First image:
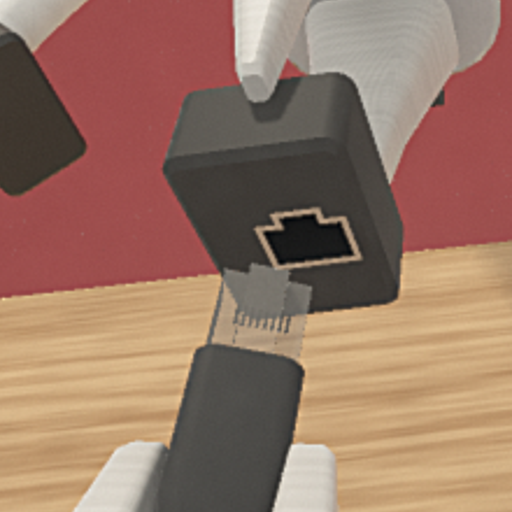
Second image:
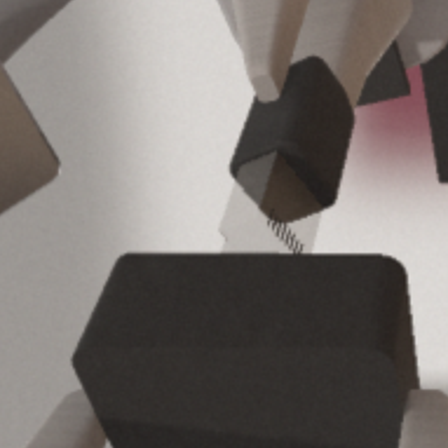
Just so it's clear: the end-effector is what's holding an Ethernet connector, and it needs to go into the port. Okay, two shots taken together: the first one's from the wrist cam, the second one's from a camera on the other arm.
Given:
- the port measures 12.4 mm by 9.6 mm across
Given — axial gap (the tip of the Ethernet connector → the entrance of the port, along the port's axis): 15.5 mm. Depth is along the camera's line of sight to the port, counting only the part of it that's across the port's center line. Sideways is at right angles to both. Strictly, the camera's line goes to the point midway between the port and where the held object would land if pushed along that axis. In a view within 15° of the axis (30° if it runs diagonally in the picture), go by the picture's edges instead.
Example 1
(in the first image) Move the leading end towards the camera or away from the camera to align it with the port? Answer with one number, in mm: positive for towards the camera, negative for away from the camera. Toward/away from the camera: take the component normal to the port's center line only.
-4.3

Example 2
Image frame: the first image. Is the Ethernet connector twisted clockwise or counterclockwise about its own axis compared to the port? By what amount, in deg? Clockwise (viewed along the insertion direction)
clockwise, 26 deg

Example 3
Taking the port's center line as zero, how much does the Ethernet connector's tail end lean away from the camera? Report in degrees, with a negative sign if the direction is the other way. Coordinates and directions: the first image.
1
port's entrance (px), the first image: (309, 243)
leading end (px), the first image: (267, 292)
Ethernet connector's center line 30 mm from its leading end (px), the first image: (227, 475)
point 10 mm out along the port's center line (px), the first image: (301, 290)
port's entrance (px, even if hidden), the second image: (289, 343)
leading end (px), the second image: (263, 252)
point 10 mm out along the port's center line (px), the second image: (301, 291)
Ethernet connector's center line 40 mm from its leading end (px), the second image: (310, 93)
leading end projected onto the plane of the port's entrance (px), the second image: (240, 330)
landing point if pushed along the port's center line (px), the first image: (281, 217)
